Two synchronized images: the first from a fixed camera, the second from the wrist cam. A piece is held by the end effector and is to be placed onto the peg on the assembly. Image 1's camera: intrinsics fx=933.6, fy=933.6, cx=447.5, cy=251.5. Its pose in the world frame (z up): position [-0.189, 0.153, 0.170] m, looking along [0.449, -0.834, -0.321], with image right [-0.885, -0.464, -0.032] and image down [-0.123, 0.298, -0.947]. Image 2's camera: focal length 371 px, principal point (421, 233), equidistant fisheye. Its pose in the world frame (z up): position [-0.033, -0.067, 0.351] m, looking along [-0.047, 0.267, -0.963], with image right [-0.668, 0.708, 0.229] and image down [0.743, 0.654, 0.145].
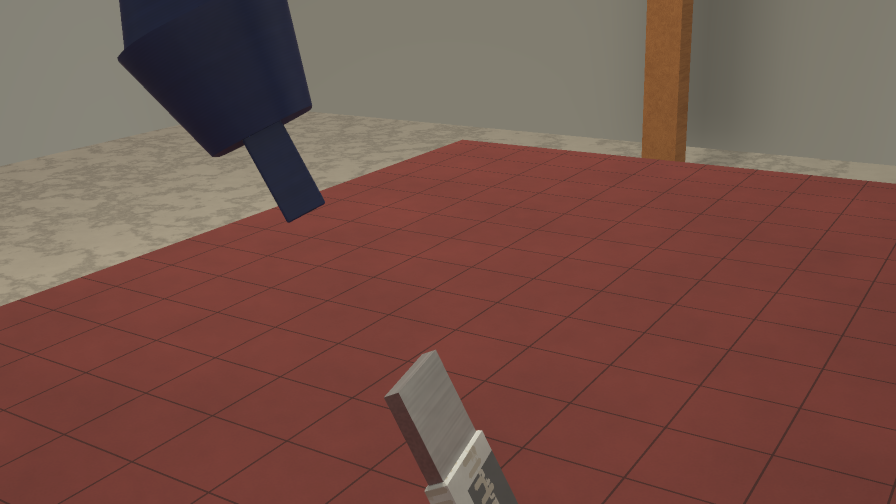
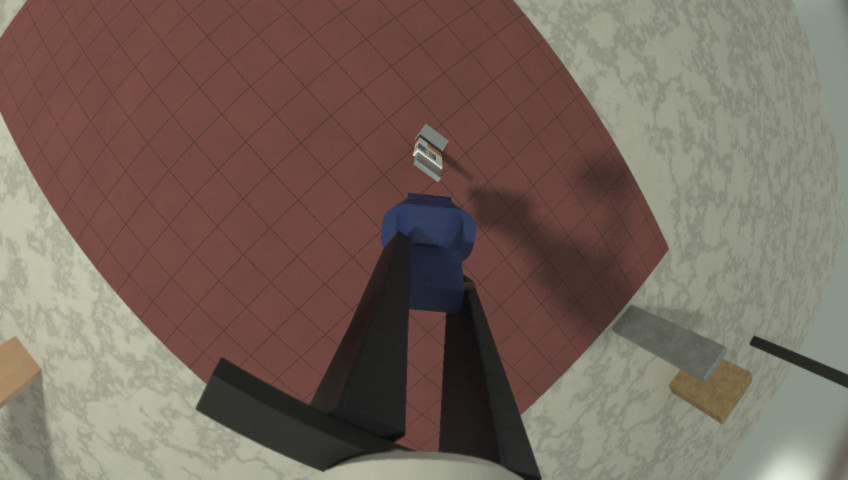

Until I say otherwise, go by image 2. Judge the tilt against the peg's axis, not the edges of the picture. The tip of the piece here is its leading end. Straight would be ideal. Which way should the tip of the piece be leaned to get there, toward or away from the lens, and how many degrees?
Away from the lens, 2.0°
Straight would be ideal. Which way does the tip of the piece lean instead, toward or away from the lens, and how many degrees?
Toward the lens, 2.0°
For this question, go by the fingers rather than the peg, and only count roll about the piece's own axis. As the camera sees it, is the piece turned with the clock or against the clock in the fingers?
against
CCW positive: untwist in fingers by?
-31.5°
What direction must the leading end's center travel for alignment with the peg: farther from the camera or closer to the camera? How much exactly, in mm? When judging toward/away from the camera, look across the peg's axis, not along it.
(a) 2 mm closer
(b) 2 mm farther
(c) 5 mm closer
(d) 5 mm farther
c
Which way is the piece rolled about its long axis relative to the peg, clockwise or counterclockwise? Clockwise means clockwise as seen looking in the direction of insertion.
counterclockwise
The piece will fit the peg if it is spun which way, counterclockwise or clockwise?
clockwise
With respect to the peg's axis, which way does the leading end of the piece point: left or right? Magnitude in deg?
left, 0.4 degrees
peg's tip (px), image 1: (410, 372)
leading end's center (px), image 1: (306, 209)
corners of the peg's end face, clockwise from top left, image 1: (422, 354), (435, 349), (398, 392), (383, 397)
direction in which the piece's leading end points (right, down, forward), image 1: [0.46, 0.87, 0.16]
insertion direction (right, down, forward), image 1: [0.43, 0.89, 0.15]
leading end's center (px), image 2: (429, 200)
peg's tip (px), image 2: (427, 171)
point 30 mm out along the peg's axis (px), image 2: (426, 185)
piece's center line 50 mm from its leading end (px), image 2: (428, 240)
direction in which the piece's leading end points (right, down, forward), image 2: [0.03, -0.51, 0.86]
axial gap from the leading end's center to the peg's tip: 46 mm
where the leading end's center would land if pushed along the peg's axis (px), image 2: (429, 177)
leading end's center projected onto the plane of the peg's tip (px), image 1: (394, 383)
